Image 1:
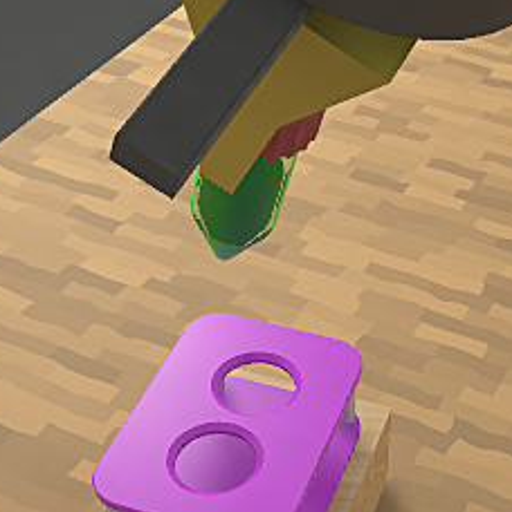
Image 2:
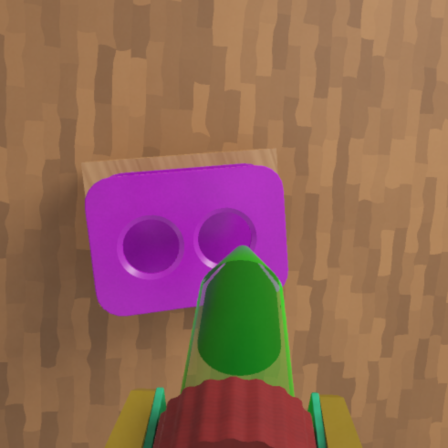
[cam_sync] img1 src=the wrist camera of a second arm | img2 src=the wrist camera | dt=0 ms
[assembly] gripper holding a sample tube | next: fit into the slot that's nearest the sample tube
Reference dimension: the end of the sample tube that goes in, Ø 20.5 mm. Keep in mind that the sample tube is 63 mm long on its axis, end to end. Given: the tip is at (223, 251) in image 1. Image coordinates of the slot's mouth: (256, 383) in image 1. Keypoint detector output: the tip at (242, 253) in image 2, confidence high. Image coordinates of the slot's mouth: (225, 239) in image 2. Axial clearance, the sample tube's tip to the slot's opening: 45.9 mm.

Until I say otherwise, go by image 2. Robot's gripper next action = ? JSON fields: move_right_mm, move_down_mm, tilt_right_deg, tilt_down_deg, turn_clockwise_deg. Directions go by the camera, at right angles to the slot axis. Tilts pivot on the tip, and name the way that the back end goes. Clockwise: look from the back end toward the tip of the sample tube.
{"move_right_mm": 0.8, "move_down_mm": 6.1, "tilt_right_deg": 10, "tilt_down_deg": -19, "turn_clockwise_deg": 0}
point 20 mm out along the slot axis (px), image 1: (252, 331)
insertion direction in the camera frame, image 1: [-0.03, 0.67, 0.74]
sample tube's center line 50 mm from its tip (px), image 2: (236, 413)
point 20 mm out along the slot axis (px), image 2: (232, 251)
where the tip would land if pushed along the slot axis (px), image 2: (223, 224)
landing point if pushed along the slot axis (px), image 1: (235, 379)
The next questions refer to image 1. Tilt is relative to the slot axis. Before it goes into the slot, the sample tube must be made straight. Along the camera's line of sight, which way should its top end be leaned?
Away from the camera
